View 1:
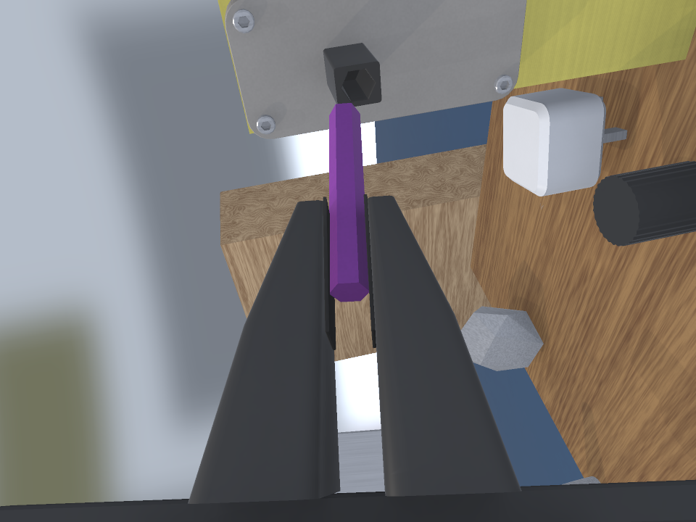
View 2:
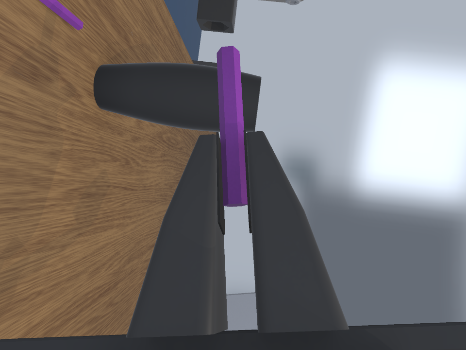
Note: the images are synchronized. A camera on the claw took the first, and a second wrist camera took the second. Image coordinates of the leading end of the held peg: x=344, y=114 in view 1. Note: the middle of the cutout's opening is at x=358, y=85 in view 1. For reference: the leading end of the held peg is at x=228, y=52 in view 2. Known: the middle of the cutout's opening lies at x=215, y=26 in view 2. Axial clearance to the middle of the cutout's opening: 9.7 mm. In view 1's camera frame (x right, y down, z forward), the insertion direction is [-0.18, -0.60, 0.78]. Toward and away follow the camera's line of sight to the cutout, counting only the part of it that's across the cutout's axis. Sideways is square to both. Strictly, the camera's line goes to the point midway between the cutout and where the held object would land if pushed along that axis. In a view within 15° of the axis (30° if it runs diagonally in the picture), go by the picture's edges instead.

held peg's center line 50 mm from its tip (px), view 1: x=348, y=273
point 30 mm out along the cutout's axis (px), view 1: x=384, y=127
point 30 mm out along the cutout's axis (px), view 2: x=206, y=109
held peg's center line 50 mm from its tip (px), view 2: x=234, y=191
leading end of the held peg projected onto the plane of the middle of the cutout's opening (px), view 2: x=231, y=24
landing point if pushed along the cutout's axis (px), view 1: x=338, y=102
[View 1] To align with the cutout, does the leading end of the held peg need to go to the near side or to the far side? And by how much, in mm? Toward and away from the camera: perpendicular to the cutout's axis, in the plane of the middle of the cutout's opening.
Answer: near side, 1 mm
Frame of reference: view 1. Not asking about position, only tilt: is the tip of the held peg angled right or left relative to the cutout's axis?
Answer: right
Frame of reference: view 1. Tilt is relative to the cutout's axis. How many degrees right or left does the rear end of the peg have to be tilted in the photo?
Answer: 16° right.
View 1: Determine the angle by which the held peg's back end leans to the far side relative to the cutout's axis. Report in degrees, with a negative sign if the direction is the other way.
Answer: 12
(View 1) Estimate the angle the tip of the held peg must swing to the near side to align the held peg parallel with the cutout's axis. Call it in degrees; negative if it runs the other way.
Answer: -12
